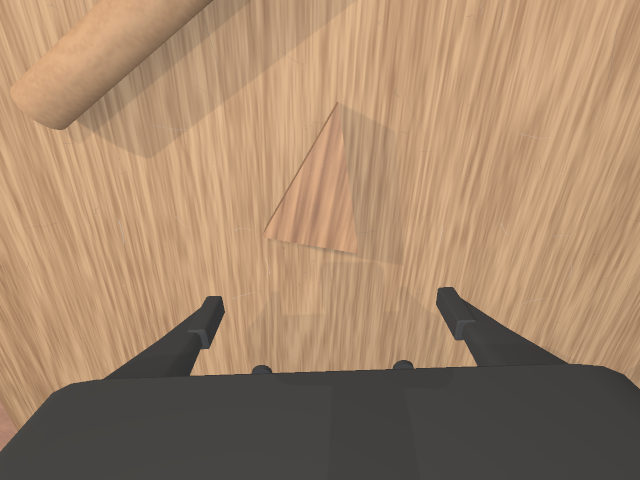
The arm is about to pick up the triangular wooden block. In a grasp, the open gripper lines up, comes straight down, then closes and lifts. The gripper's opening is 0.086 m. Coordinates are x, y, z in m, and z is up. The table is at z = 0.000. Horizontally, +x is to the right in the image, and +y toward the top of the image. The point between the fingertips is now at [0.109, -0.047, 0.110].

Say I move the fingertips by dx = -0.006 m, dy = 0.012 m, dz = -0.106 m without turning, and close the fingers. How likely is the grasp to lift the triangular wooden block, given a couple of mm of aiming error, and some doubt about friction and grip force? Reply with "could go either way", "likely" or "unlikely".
likely

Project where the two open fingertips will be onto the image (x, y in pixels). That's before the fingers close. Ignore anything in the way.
[254, 198] and [379, 192]

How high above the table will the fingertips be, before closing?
0.005 m

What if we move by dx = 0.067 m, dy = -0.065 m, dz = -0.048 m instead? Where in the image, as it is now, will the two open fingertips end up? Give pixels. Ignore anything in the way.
[364, 343] and [504, 339]

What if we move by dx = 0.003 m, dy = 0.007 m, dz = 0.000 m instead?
[229, 290] and [446, 281]
